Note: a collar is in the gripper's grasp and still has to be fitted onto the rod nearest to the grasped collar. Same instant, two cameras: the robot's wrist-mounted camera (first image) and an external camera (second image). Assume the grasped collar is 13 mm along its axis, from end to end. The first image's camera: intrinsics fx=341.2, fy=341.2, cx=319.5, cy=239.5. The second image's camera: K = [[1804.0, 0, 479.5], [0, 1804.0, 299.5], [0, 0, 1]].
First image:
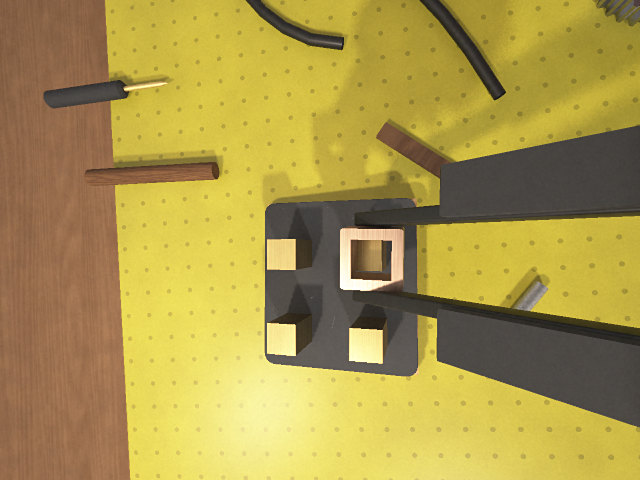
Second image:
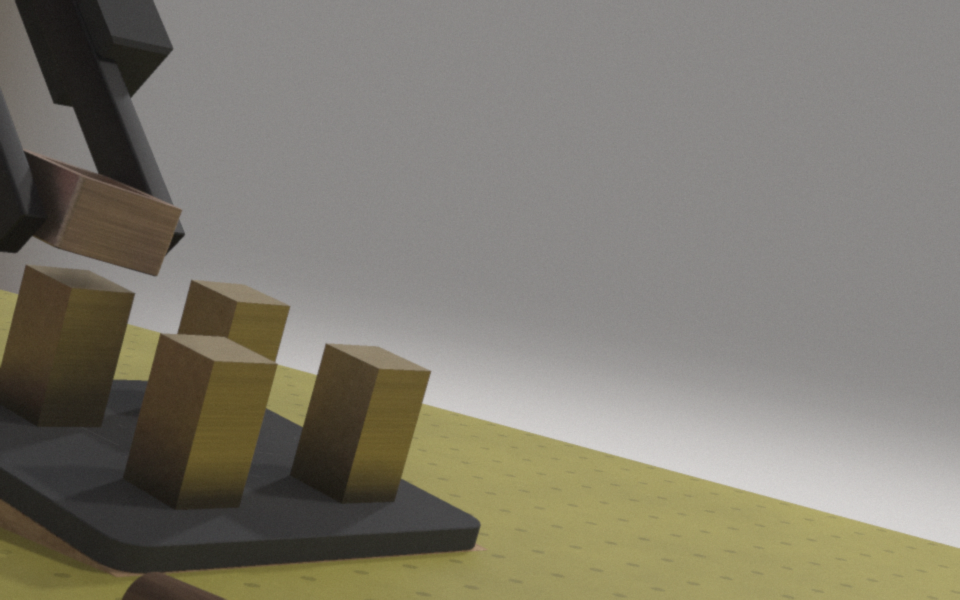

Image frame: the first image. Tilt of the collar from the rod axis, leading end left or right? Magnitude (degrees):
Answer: left, 0.1°
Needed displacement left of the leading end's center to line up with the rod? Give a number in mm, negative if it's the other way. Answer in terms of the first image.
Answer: 5
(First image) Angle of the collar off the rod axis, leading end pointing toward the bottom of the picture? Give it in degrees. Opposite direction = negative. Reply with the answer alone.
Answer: -8.2
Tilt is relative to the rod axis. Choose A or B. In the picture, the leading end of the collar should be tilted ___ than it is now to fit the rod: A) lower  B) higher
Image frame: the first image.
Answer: A
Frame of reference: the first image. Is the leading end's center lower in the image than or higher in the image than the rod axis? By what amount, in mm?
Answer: 0 mm
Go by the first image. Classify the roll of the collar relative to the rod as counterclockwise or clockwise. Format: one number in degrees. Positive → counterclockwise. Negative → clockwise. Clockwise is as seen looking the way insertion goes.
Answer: -1.7
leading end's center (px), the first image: (374, 254)
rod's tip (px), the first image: (365, 254)
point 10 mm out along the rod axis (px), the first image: (361, 255)
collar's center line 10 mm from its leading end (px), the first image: (371, 258)
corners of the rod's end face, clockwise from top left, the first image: (348, 238), (381, 238), (381, 271), (349, 270)
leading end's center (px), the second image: (71, 245)
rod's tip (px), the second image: (80, 278)
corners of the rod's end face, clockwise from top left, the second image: (25, 264), (88, 270), (135, 293), (71, 288)
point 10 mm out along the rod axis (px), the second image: (93, 225)
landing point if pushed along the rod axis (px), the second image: (64, 271)
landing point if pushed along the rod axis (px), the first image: (376, 254)
